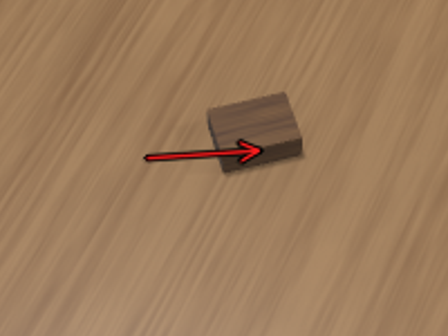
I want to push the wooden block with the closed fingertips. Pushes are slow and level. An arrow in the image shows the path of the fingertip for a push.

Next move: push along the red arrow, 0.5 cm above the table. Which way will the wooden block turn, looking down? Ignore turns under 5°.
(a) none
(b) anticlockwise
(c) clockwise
b
